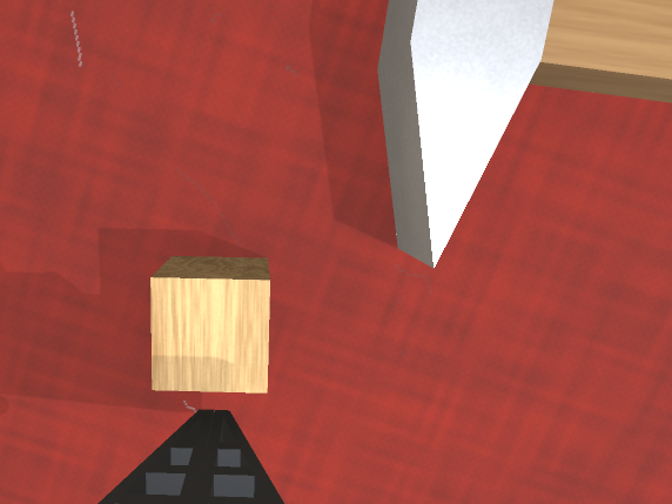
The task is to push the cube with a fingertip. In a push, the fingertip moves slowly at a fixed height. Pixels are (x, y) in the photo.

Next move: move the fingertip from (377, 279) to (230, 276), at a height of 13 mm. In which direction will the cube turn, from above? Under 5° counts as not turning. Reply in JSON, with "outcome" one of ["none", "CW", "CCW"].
{"outcome": "CCW"}
